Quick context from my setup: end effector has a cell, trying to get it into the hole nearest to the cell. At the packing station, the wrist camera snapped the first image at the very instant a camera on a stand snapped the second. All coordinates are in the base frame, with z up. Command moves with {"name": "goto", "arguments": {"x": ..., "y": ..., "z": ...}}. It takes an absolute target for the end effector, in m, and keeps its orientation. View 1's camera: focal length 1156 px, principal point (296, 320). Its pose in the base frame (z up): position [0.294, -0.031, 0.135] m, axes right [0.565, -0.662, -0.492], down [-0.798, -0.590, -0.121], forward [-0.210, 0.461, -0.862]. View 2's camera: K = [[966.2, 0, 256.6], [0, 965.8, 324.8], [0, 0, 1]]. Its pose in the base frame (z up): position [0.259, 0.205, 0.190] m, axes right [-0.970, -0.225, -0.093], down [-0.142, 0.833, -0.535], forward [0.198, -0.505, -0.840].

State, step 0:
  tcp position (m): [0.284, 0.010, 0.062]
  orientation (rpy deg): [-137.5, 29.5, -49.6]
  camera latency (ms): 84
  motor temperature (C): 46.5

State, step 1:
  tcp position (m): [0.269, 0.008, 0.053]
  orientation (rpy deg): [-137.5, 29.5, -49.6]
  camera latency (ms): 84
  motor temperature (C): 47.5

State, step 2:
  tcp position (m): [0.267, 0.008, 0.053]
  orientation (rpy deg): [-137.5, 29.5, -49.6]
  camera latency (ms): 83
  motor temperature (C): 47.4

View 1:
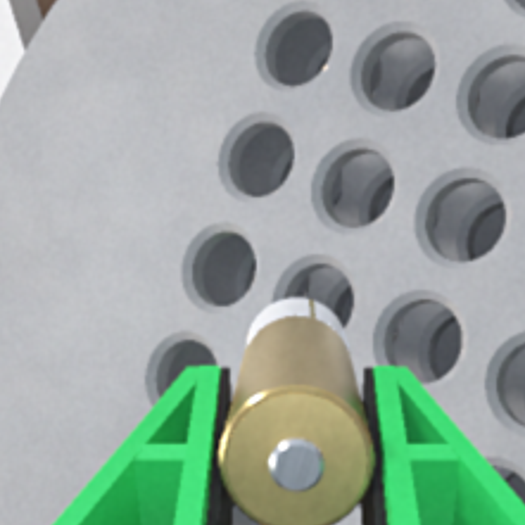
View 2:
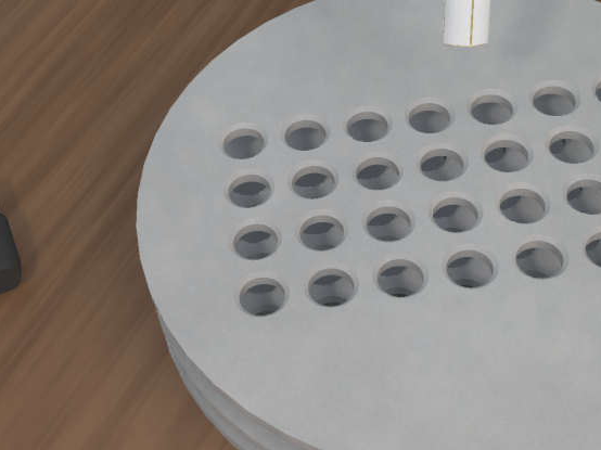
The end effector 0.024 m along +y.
{"name": "goto", "arguments": {"x": 0.267, "y": 0.032, "z": 0.053}}
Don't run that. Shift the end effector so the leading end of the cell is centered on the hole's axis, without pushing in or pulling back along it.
{"name": "goto", "arguments": {"x": 0.269, "y": 0.012, "z": 0.053}}
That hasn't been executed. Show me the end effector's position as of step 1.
[0.269, 0.008, 0.053]
